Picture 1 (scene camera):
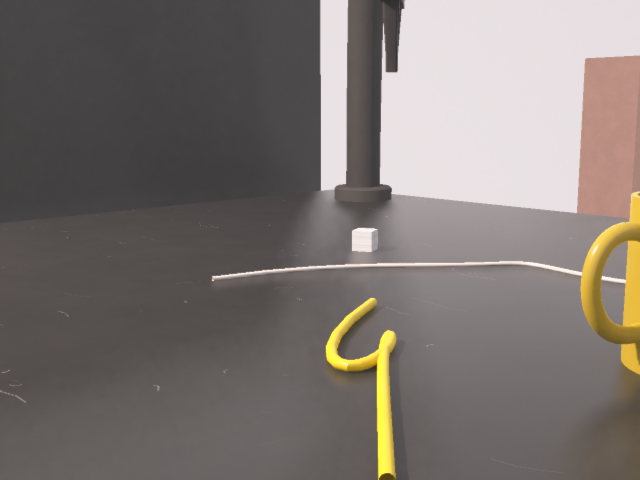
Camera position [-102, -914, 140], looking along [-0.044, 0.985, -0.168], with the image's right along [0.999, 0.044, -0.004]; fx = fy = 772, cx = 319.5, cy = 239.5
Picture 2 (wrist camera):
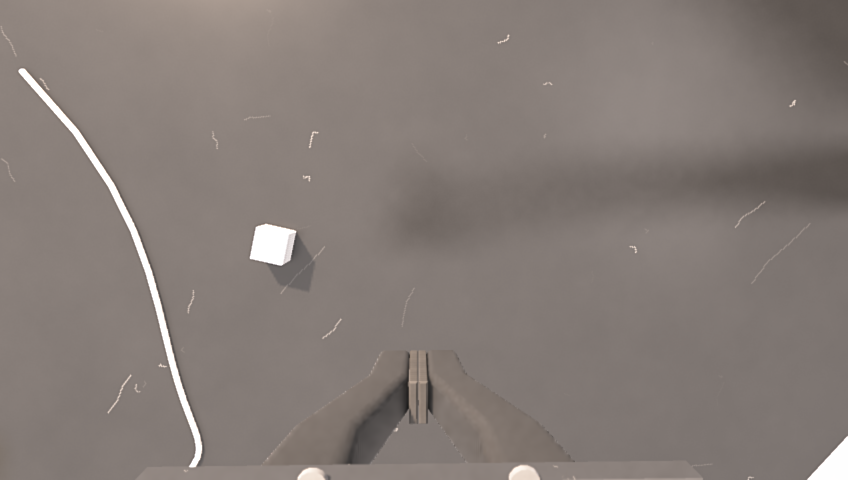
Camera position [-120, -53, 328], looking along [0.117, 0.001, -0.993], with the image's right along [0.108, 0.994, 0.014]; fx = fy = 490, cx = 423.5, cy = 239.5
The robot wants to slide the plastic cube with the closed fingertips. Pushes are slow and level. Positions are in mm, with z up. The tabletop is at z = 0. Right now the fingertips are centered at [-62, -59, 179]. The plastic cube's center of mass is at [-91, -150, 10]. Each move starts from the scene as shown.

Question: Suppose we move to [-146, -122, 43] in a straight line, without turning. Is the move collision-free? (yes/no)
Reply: yes

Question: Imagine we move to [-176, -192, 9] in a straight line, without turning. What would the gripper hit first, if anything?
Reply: Nothing

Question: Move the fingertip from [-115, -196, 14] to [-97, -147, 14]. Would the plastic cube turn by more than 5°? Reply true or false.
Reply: true

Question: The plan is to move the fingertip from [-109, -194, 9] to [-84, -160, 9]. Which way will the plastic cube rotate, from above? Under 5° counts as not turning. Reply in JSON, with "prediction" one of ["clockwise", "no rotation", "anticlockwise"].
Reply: {"prediction": "anticlockwise"}

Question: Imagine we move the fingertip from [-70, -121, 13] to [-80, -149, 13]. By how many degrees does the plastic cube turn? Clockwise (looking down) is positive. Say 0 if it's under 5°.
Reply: 58
